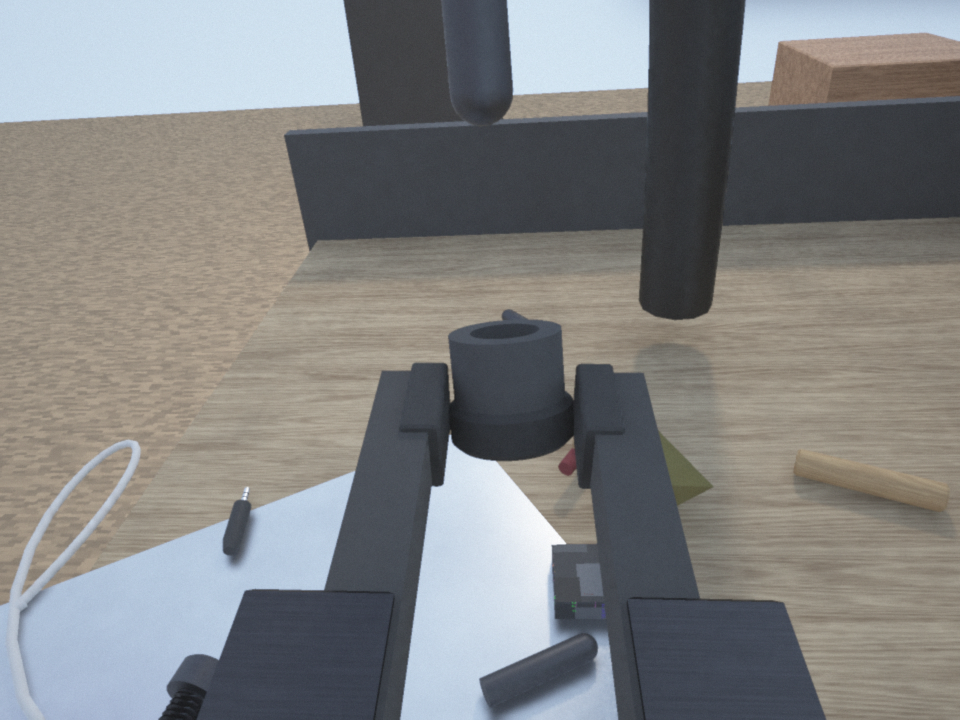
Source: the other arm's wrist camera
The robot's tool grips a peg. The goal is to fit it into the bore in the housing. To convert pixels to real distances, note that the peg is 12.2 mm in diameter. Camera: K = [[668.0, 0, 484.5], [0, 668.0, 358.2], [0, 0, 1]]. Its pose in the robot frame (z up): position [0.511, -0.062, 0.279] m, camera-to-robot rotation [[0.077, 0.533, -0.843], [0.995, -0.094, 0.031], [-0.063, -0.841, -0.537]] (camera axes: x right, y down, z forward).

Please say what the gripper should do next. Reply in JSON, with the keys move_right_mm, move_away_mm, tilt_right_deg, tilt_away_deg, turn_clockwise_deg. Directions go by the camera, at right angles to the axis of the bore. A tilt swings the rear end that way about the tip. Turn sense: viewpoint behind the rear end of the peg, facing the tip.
{"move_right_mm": 0.8, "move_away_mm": -1.4, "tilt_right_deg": 0, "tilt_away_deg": 0, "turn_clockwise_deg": 0}

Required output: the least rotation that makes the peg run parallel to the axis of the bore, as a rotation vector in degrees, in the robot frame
[0, 0, 0]

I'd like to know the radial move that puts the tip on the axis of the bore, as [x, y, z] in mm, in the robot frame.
[1.3, 0.7, 0.4]
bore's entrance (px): [504, 331]
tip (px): [484, 125]
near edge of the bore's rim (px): [505, 338]
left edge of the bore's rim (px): [469, 333]
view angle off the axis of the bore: 78 deg
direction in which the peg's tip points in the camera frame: [0.08, 0.97, 0.25]
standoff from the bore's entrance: 41 mm
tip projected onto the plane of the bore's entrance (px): [500, 329]
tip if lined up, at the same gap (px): [488, 124]
